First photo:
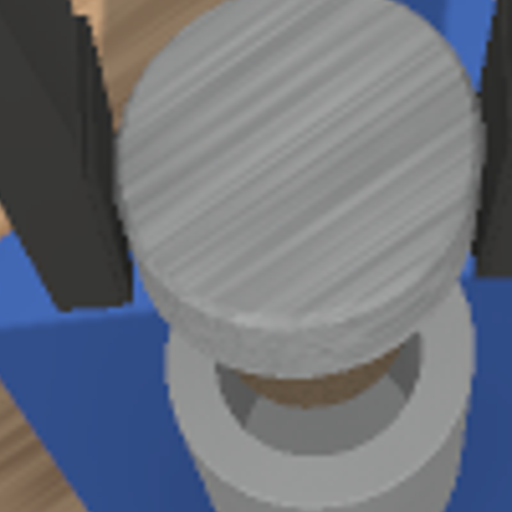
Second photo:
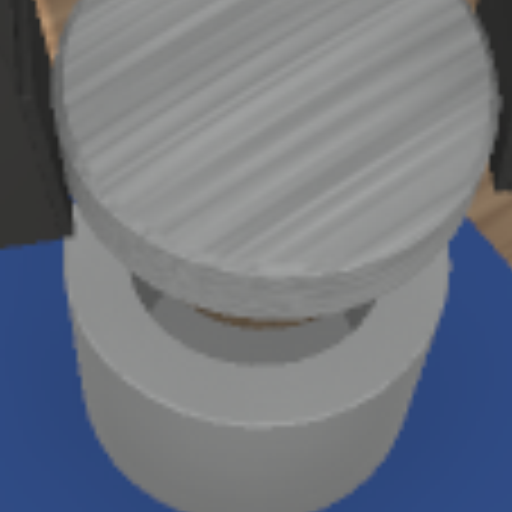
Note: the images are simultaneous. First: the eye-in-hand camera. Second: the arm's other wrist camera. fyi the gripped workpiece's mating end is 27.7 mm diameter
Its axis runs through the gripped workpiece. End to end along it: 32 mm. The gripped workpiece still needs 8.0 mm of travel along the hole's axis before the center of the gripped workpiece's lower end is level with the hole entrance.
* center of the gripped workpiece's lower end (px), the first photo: (313,318)
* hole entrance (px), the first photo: (317,354)
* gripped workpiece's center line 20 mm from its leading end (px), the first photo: (302,218)
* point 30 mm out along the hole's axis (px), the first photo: (300,227)
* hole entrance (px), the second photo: (257,249)
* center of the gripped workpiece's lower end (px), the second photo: (262,223)
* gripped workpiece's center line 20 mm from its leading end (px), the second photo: (271,134)
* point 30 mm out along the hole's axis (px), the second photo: (270,103)
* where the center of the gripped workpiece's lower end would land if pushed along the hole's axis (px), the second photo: (258,257)
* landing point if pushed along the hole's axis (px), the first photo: (317,347)
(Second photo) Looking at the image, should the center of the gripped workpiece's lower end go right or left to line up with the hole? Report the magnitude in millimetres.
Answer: 0.2 mm left
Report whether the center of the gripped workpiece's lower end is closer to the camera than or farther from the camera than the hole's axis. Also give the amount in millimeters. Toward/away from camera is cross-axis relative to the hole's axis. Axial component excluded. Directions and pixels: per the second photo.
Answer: 0.9 mm closer
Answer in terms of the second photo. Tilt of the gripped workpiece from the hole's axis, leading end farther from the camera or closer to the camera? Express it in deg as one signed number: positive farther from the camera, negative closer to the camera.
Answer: 4
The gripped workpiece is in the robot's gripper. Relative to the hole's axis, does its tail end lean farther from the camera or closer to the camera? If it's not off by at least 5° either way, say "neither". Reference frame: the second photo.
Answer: neither
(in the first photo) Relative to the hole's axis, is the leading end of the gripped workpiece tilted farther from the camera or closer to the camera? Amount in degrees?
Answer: 4° closer
